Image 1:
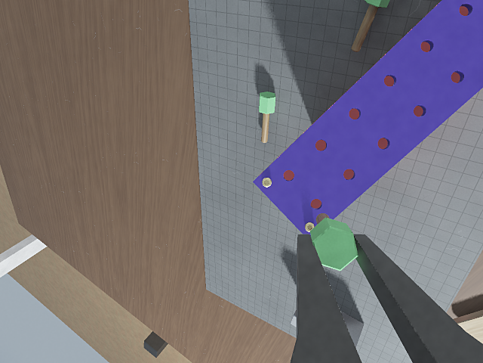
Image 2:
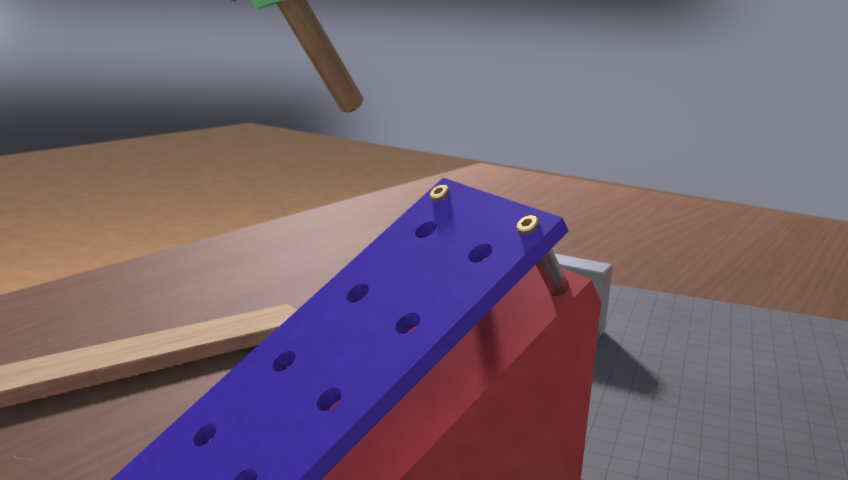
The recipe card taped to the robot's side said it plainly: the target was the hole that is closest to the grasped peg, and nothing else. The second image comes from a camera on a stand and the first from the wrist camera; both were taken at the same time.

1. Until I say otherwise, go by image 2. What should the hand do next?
It's lined up and straight, so push it straight in.

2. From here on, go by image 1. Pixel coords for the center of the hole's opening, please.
(316, 204)

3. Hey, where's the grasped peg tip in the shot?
(322, 219)

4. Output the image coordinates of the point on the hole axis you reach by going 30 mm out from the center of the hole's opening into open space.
(321, 215)

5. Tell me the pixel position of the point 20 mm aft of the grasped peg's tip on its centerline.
(327, 230)

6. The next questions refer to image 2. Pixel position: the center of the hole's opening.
(425, 229)

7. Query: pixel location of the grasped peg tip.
(353, 106)

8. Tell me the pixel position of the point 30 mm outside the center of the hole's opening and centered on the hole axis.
(368, 132)

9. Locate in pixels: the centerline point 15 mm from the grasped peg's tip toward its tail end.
(319, 49)

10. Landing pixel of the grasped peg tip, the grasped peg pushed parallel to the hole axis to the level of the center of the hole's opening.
(425, 229)

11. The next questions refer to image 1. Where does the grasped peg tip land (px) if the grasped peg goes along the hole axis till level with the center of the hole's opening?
(316, 204)
